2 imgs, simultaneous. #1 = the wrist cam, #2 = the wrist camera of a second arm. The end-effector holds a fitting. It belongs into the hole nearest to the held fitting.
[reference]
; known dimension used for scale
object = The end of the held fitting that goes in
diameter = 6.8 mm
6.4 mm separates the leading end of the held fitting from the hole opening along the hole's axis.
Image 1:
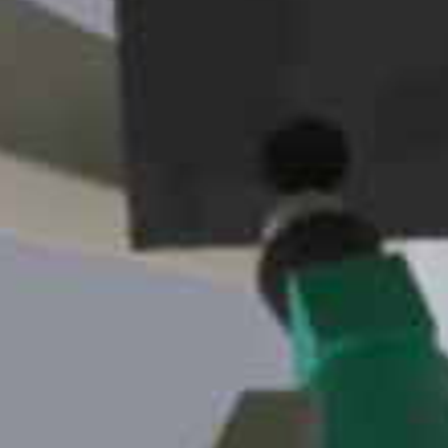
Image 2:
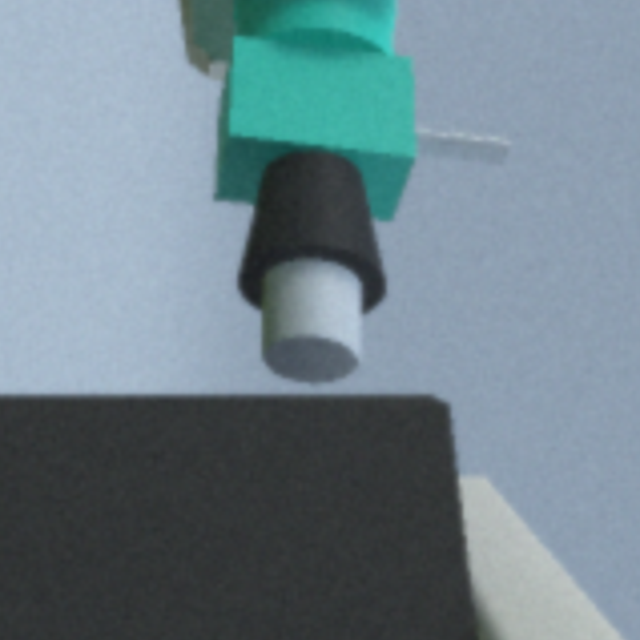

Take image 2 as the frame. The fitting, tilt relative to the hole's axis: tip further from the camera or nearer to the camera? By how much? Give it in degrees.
nearer, 14°
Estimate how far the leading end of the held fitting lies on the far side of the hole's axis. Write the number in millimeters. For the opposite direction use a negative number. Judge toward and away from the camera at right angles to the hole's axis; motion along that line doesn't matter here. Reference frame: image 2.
+0.6
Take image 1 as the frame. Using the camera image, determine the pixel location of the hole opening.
(305, 158)
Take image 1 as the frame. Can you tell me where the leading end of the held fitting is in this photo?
(305, 226)
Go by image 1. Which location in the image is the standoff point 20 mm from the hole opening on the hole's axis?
(300, 266)
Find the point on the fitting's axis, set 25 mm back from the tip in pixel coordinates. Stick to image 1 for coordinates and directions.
(380, 416)
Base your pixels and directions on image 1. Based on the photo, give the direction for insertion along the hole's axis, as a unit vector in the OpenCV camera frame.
[-0.04, -0.25, 0.97]
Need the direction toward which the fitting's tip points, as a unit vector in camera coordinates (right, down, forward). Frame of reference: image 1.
[-0.26, -0.35, 0.90]
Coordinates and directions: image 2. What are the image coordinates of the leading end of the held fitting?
(310, 360)
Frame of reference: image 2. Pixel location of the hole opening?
(270, 452)
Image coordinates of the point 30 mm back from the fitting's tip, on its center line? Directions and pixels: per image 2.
(313, 29)
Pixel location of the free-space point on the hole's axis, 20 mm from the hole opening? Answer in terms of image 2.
(250, 178)
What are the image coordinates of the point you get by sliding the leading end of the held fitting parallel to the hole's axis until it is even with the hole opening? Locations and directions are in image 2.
(318, 452)
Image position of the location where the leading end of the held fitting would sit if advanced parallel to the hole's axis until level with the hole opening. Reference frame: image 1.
(306, 193)
